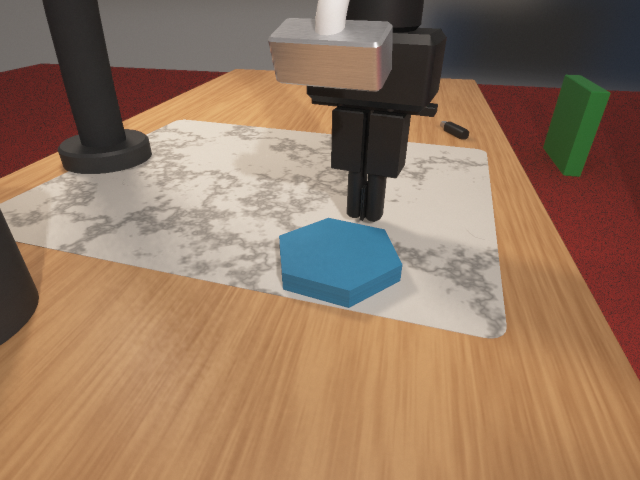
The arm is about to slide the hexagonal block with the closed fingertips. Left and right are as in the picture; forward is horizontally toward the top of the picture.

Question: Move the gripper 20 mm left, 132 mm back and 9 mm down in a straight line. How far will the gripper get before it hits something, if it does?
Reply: About 19 mm
